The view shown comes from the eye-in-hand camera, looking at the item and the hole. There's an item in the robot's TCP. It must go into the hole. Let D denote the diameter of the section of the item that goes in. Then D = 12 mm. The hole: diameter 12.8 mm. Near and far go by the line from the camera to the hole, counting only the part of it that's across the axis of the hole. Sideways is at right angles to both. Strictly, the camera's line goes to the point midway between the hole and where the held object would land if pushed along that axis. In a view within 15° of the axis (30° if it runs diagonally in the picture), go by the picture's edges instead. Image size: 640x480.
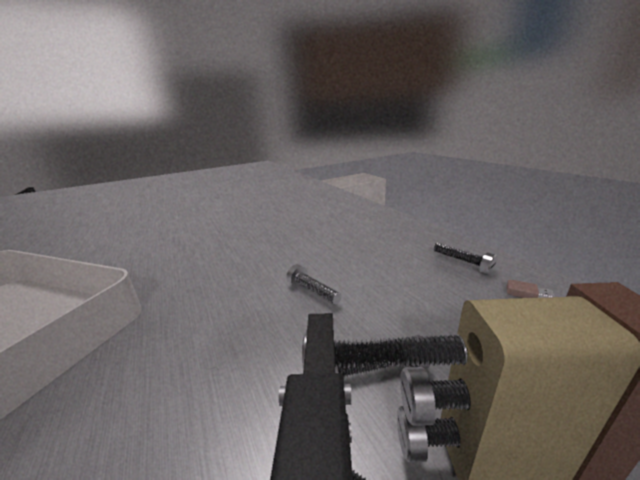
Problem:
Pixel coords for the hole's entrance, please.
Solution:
x=474, y=348
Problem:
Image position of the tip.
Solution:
x=462, y=349
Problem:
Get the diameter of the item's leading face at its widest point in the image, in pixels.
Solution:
31 px
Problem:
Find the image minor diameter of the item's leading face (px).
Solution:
9 px
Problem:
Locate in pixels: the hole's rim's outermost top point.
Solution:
x=471, y=332
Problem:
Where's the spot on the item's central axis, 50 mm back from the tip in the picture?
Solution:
x=339, y=353
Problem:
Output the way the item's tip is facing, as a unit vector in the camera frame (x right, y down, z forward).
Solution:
[0.99, -0.09, -0.12]
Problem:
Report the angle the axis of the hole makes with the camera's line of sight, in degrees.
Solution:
66 degrees
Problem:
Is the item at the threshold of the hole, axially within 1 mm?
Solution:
no
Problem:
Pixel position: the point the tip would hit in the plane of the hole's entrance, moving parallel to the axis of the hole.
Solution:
x=474, y=349
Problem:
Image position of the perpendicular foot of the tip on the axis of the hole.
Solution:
x=462, y=348
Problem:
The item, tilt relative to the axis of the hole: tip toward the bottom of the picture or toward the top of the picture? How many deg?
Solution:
up, 1 degree
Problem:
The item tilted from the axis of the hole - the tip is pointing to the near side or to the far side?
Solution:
near side
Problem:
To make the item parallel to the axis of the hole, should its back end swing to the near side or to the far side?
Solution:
near side
